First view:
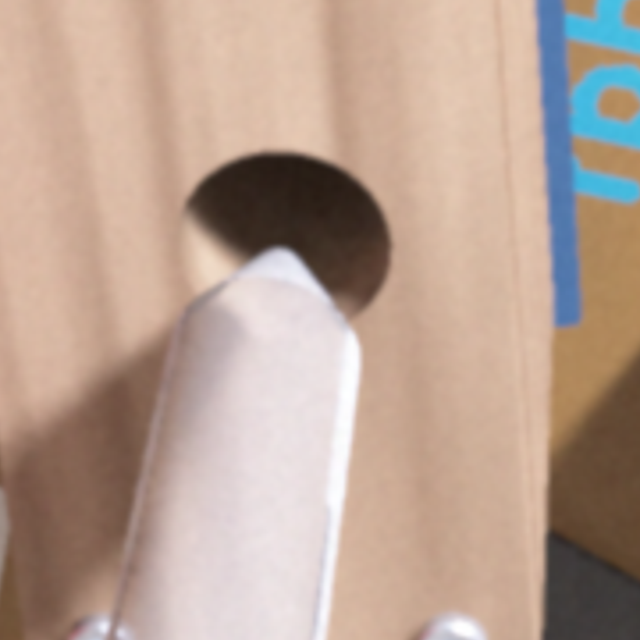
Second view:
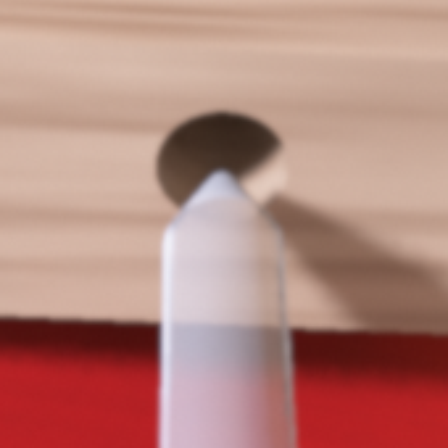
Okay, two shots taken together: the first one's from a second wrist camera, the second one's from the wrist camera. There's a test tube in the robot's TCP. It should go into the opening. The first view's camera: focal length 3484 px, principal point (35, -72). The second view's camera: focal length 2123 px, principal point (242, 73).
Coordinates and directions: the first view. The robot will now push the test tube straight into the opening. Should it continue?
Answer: Yes. It's lined up and straight, so slide it straight in.
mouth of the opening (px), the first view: (283, 245)
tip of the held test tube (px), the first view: (278, 269)
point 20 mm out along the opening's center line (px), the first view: (254, 416)
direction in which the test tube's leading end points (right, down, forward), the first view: [0.15, -0.43, 0.89]
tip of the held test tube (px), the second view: (222, 184)
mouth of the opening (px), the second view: (222, 167)
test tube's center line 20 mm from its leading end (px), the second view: (225, 305)
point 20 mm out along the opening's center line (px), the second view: (224, 285)
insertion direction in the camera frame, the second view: [-0.02, -0.53, 0.85]
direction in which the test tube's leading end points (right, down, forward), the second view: [-0.02, -0.53, 0.85]
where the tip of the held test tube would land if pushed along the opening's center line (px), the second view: (222, 167)
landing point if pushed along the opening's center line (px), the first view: (283, 245)
